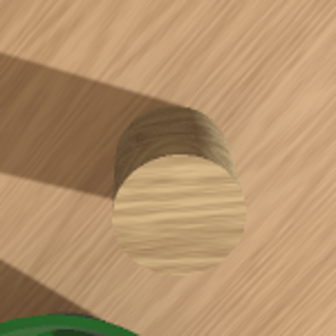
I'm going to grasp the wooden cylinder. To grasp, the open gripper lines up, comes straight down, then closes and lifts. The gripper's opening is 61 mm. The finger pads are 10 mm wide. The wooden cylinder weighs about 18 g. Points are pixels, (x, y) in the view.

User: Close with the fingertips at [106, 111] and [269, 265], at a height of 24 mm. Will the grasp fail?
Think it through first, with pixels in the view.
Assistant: Way in: clear.
The fingers overlap it by 12 mm from their tips.
Width at the pads: 32 mm
Once gripped, the pads press on it head-on.
Weight: about 18 g
Center of mass: [175, 186], 4 mm horizontally from the middle of where it's gripped
The pads can hold that.
Answer: No
